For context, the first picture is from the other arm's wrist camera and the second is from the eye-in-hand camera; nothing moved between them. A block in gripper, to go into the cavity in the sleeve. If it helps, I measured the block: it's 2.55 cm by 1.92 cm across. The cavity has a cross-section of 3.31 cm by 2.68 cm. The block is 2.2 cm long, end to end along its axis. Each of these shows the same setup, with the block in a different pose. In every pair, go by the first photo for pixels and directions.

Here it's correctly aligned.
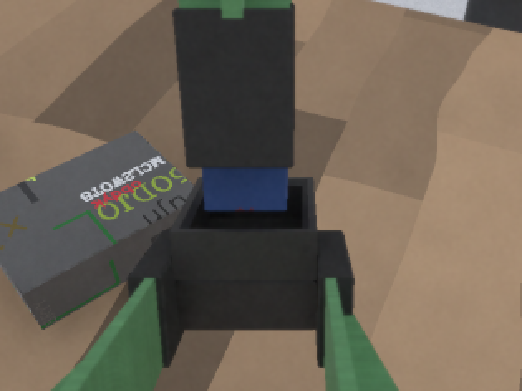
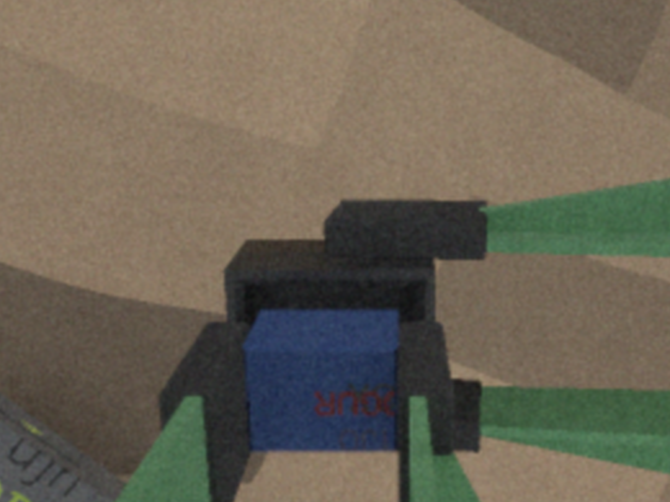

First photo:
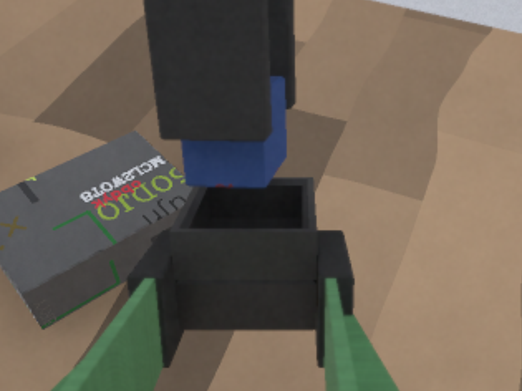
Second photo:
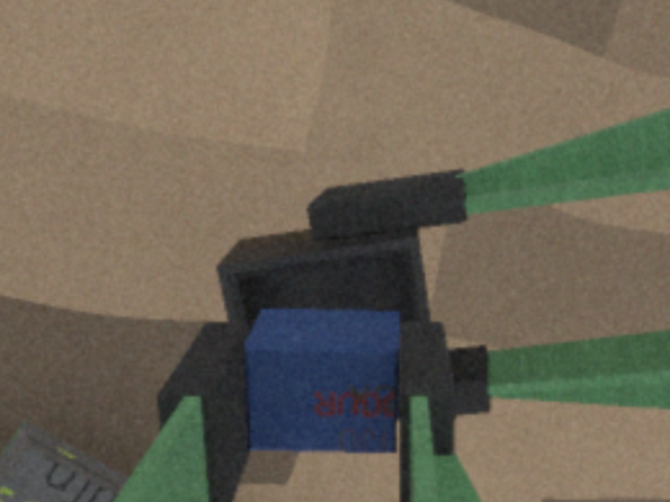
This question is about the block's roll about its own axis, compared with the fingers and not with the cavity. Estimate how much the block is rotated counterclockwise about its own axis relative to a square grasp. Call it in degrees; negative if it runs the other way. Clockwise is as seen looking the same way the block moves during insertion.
-1
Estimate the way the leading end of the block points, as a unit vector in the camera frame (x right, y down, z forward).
[0.02, 0.91, 0.42]
